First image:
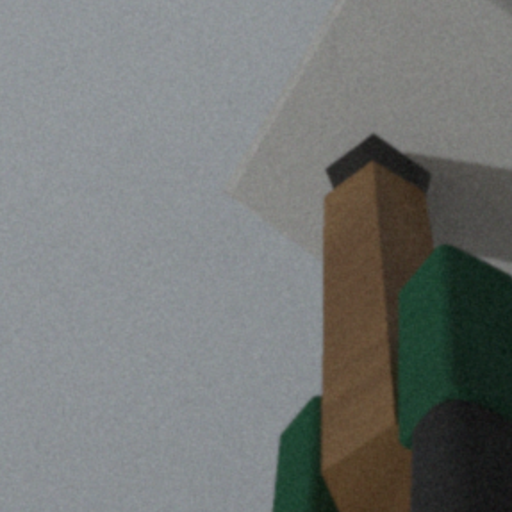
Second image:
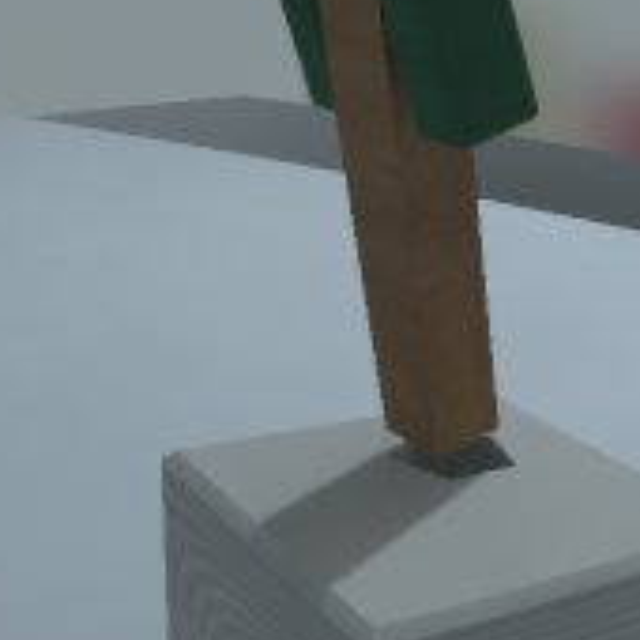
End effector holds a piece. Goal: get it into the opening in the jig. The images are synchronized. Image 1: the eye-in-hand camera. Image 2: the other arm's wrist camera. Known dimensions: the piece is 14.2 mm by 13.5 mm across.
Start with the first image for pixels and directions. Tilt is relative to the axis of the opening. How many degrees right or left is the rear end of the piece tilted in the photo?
20.9° right.

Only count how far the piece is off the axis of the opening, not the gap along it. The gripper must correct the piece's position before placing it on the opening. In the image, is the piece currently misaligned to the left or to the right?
To the right

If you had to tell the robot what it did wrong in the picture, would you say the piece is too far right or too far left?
I'd say it's too far right.

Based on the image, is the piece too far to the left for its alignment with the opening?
No

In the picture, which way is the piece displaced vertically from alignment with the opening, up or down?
Down

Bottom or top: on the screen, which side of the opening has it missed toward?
bottom

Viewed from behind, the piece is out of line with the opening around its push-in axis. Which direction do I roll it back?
Counterclockwise

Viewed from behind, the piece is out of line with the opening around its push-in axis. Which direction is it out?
Clockwise

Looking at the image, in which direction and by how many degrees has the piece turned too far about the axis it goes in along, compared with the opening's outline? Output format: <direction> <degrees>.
clockwise 3.5
